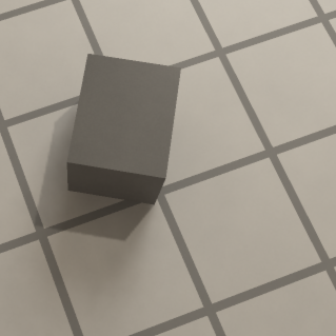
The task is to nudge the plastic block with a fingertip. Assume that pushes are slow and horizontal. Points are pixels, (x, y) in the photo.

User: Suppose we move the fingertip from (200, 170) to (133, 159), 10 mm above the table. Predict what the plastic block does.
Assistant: It slides, and turns clockwise by about 25° (seen from above).
